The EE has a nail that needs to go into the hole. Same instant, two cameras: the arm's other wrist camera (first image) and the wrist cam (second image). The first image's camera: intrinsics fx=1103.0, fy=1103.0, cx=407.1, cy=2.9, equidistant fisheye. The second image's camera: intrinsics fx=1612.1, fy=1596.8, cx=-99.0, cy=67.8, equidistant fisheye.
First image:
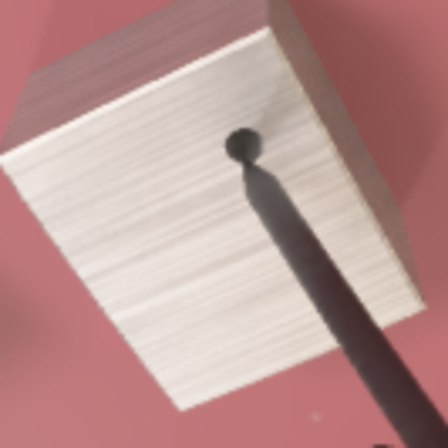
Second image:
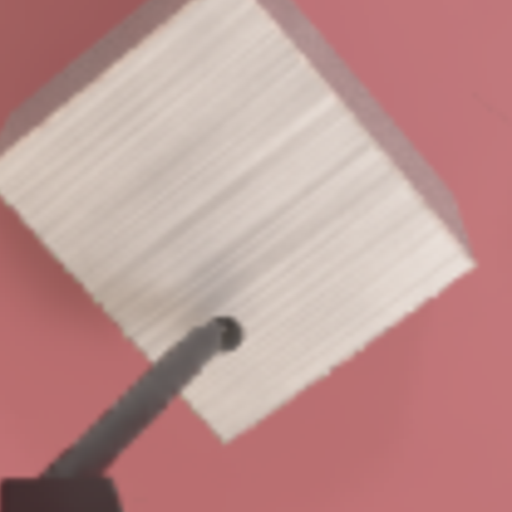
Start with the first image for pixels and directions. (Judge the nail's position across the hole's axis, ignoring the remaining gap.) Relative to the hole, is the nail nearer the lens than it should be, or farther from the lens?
Farther

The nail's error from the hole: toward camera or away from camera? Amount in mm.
Away from camera, 1.6 mm.

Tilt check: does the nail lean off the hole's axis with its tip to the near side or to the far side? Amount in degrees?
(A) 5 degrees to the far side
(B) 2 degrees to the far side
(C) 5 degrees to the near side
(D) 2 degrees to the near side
C

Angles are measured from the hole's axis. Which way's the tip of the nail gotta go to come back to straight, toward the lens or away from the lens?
Away

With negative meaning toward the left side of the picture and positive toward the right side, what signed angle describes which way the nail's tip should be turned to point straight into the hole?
+19°

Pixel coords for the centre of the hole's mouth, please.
(244, 146)

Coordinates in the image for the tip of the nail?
(243, 159)

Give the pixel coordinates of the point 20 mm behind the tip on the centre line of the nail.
(308, 260)

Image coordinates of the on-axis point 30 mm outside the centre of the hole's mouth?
(248, 297)

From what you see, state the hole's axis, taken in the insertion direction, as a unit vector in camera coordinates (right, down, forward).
[-0.14, -0.35, 0.93]

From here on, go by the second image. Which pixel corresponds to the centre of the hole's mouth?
(223, 334)

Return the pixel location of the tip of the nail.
(222, 322)

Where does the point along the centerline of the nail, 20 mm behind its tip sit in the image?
(153, 393)

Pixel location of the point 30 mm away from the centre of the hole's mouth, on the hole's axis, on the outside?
(215, 459)

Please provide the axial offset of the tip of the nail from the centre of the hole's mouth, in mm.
0.3 mm

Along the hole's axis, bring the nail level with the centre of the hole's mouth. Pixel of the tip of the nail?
(222, 321)

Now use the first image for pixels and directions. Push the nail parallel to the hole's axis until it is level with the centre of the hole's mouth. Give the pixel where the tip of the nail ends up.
(243, 158)

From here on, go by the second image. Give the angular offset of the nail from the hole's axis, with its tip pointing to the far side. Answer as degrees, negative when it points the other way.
0
